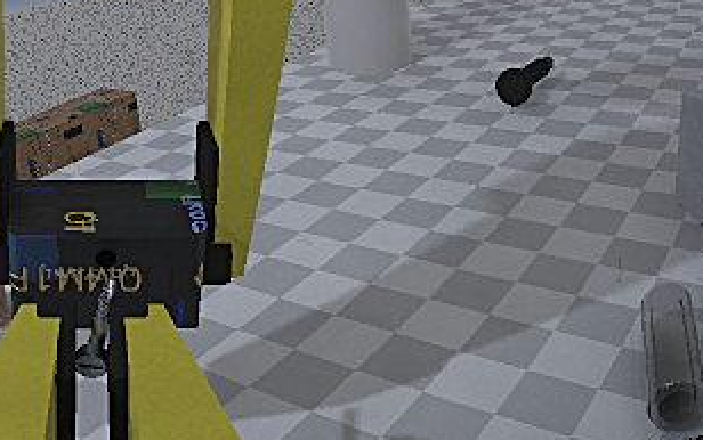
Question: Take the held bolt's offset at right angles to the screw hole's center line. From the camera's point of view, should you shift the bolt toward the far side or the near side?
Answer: The near side
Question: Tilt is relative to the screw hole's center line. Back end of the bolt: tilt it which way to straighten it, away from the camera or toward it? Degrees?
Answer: Away from the camera, 2.5°
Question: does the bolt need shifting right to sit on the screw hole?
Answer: no
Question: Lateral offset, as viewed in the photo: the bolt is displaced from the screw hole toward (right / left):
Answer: Right
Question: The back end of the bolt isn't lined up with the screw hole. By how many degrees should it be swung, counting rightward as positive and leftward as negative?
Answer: +8.9°
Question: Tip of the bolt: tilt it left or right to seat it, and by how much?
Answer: Left by 8.9°
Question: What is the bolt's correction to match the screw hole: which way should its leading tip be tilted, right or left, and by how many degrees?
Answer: Left, 8.9 degrees
